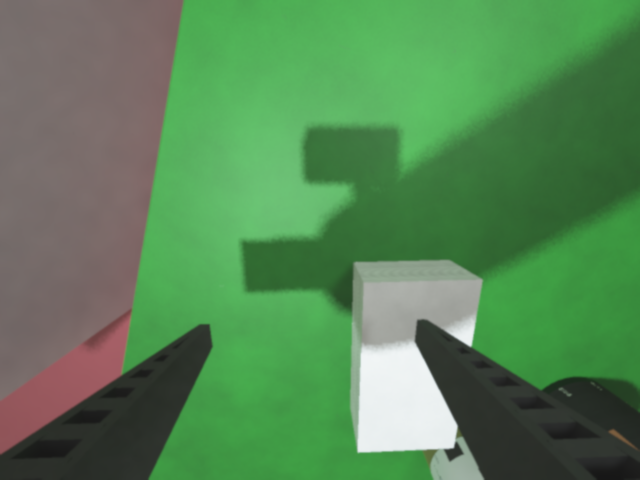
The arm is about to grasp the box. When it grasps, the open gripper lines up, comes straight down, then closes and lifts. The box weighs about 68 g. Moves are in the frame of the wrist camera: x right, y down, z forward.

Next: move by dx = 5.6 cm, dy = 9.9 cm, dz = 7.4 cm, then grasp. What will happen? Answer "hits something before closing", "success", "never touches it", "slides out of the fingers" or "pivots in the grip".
success

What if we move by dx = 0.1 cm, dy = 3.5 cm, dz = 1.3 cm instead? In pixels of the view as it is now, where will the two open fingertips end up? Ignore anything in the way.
(225, 400) and (405, 394)

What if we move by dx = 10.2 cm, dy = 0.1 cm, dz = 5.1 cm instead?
(412, 303) and (543, 301)

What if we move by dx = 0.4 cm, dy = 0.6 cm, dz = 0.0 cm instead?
(221, 349) and (425, 344)
